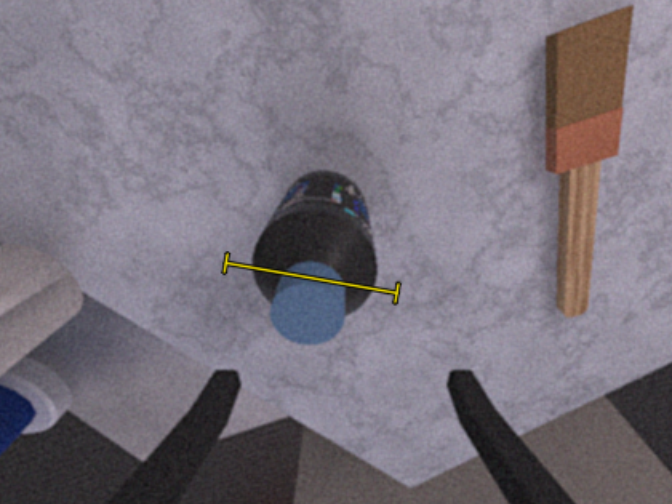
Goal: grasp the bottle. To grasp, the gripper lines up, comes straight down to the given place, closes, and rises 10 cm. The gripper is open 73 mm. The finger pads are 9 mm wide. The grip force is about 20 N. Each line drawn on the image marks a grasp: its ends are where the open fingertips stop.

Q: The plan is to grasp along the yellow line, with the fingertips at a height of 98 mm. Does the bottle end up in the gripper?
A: Yes.
